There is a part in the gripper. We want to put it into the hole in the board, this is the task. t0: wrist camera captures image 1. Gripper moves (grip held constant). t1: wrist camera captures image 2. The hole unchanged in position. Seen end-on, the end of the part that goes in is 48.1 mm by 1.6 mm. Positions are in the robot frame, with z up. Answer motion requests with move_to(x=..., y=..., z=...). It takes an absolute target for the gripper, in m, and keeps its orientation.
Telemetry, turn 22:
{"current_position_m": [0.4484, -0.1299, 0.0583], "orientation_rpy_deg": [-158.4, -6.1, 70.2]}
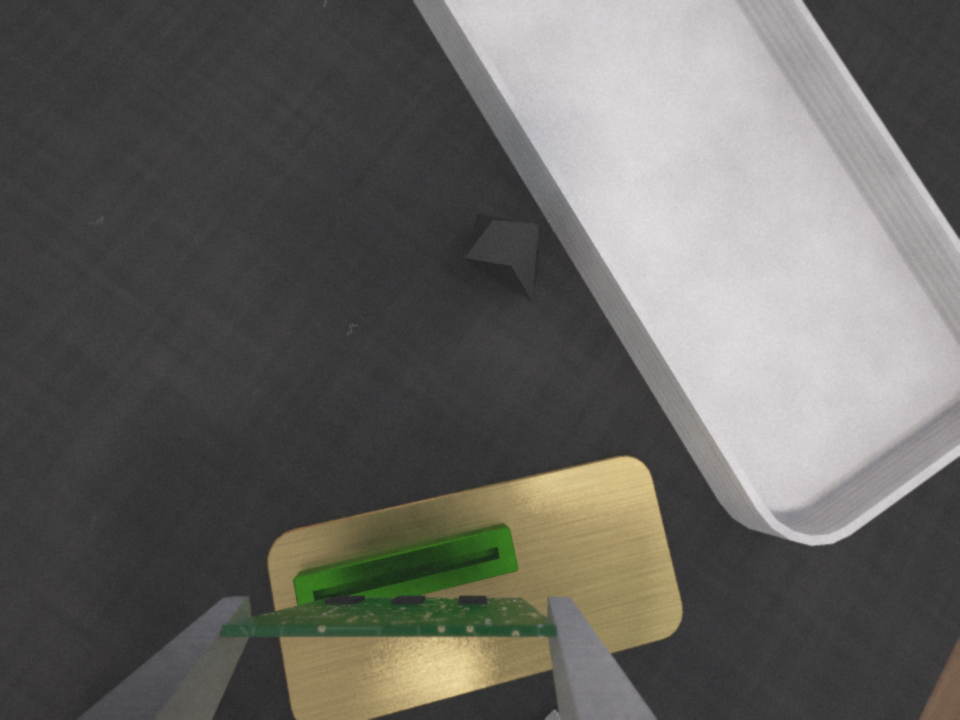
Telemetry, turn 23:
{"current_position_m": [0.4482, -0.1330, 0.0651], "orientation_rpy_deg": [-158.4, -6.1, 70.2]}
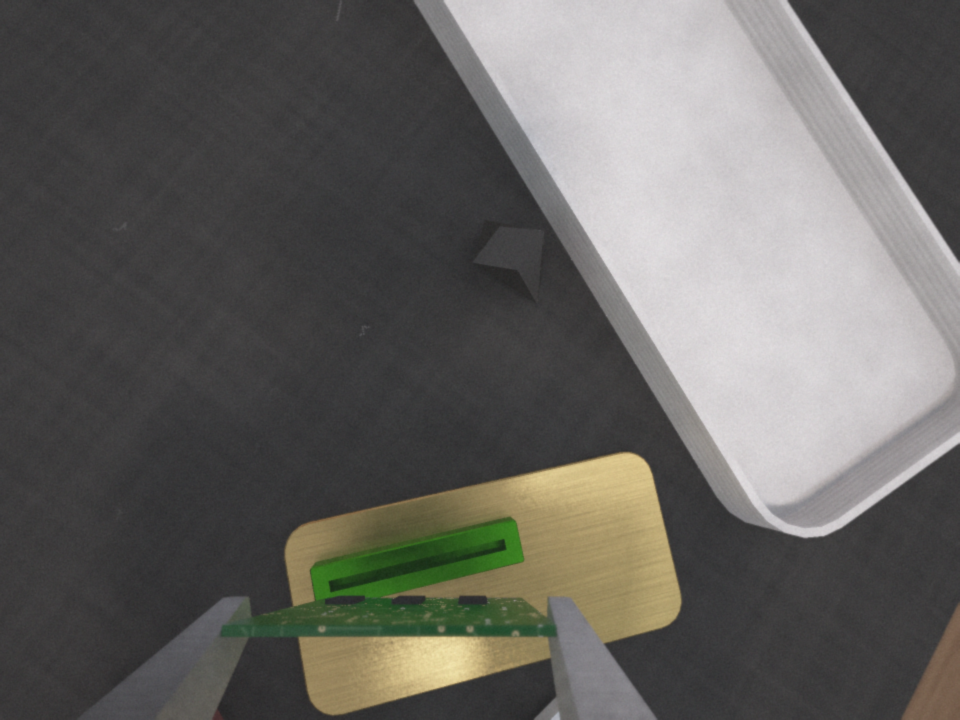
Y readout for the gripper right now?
-0.1330
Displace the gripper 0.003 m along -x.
move_to(x=0.4452, y=-0.1330, z=0.0651)
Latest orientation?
[-158.4, -6.1, 70.2]
